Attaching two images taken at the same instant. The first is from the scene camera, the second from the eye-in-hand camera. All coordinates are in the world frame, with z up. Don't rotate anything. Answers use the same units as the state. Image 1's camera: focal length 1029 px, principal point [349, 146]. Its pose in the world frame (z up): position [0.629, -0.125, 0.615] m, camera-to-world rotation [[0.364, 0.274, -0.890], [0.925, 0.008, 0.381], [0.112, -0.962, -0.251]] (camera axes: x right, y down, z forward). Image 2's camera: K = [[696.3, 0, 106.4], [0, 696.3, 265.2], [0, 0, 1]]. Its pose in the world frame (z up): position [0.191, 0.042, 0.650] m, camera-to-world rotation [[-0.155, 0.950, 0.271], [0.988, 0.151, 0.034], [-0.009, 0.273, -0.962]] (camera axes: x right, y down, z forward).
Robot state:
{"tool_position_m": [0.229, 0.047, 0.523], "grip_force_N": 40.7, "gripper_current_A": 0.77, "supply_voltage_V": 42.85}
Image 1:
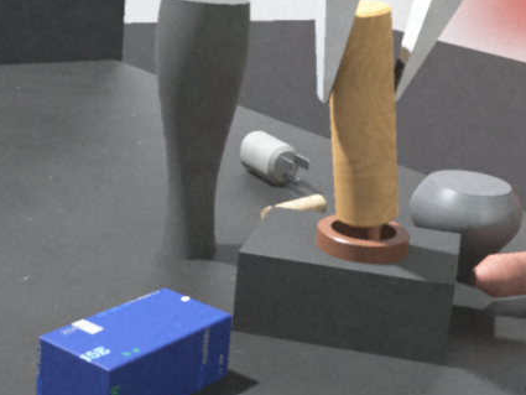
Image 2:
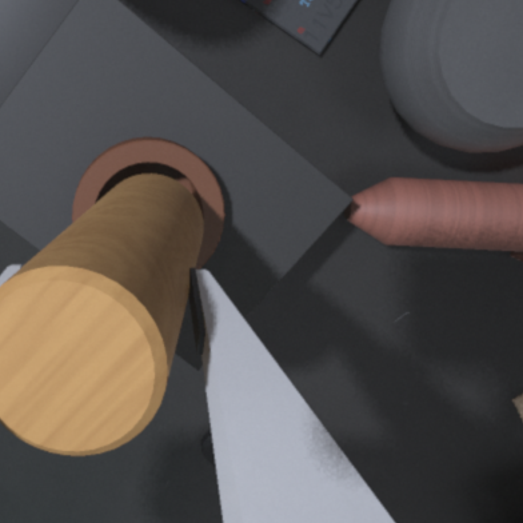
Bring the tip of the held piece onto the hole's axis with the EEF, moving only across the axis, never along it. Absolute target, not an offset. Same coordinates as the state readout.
[0.228, 0.046, 0.523]
